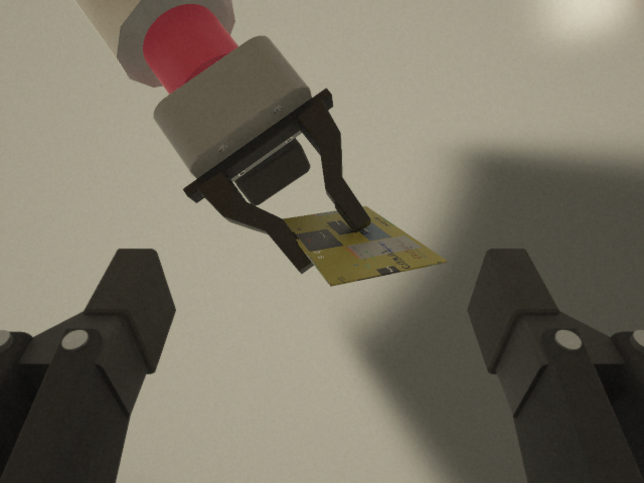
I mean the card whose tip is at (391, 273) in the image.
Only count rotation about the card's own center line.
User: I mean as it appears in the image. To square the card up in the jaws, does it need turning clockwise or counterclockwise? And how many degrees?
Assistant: counterclockwise, 29°
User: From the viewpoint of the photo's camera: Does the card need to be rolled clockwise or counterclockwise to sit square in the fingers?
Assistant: counterclockwise
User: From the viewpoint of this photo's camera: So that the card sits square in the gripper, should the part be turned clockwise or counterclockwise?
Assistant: counterclockwise
